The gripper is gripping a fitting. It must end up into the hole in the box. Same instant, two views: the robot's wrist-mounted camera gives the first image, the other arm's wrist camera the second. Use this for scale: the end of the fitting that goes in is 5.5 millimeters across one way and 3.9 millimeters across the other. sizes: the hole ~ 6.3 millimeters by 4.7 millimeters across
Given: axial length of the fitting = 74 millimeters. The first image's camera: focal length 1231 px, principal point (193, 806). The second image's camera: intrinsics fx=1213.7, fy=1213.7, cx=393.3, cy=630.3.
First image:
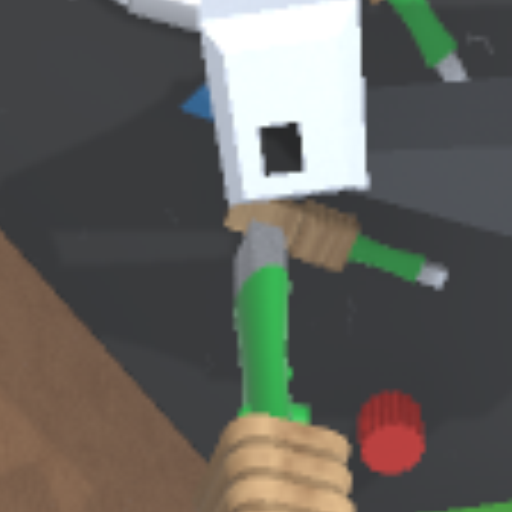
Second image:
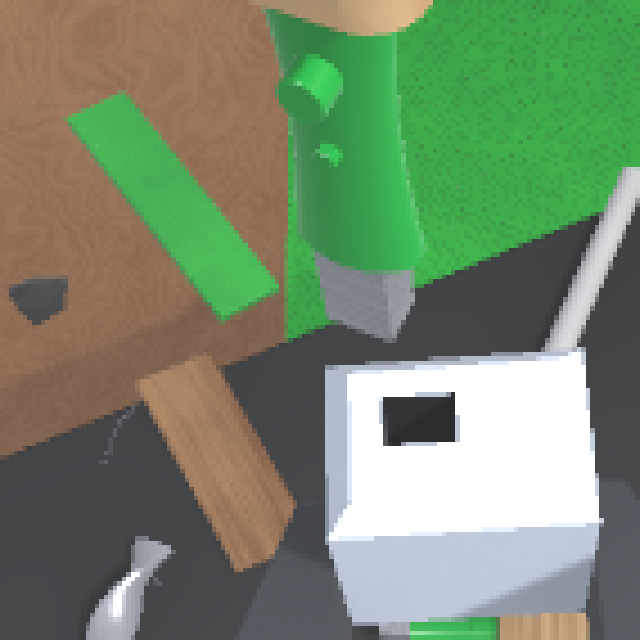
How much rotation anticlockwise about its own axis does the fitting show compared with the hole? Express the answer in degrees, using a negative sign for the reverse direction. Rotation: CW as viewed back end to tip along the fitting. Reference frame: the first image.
-28
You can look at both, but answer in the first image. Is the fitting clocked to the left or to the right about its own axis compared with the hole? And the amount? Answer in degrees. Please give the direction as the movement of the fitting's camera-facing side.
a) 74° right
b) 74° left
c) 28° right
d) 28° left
c
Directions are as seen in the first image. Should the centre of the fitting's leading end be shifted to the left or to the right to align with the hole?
Right
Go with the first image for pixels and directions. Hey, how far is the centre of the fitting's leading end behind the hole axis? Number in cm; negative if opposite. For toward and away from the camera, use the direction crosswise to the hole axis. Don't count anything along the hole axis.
0.32
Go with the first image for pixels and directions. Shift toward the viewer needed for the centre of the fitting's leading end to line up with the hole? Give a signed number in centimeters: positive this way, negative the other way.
0.32
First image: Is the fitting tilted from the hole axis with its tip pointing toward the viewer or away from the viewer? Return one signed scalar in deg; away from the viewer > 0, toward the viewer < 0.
1
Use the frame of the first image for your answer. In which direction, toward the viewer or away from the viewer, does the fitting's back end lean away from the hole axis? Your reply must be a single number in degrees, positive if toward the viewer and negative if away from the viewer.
1
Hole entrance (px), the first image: (281, 149)
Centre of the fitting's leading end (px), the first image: (259, 243)
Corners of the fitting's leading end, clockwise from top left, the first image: (251, 218), (284, 227), (266, 266), (234, 258)
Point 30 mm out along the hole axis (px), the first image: (284, 341)
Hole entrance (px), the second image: (419, 419)
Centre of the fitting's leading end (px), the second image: (370, 311)
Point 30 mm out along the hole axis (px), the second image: (389, 165)
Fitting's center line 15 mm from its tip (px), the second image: (352, 176)
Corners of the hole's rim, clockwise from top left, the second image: (381, 397), (455, 392), (457, 441), (382, 446)
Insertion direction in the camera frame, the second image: [0.08, 0.35, 0.93]
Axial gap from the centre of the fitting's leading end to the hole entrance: 1.14 cm
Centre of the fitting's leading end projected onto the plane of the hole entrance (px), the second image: (383, 391)
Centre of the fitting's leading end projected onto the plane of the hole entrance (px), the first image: (258, 175)
